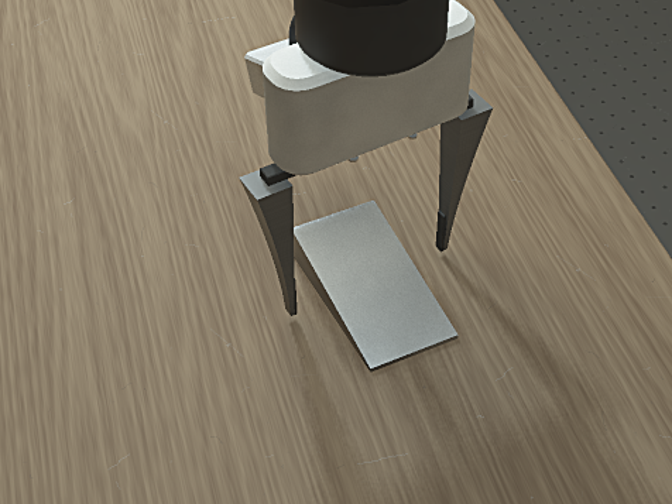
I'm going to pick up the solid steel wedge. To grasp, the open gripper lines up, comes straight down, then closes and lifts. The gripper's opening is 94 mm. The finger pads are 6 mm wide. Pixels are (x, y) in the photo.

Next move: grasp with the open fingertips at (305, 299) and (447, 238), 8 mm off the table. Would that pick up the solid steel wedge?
Yes
